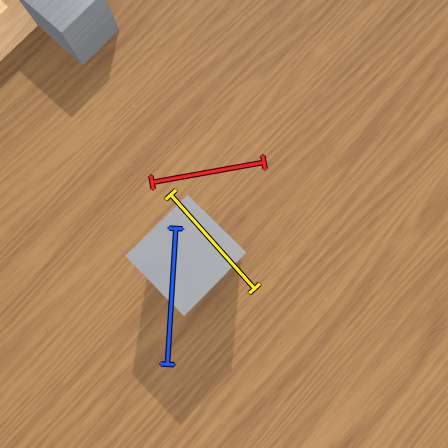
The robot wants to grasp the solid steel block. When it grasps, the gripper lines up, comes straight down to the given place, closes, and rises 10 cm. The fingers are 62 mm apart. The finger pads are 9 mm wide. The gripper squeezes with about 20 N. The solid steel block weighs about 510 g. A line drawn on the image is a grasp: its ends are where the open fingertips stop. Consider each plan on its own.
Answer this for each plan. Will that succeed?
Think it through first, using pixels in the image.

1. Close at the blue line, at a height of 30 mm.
Open fingertips: (167, 364) and (175, 228)
Way in: a finger hits the solid steel block at (161, 221).
Answer: No

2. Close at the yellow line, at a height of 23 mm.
Open fingertips: (170, 194) and (254, 288)
Way in: clear.
The fingers overlap it by 28 mm from their tips.
Width at the pads: 34 mm
Once gripped, the pads press on it head-on.
Weight: about 510 g
Center of mass: (191, 257), 14 mm horizontally from the middle of where it's gripped
The pads can hold that.
Answer: Yes
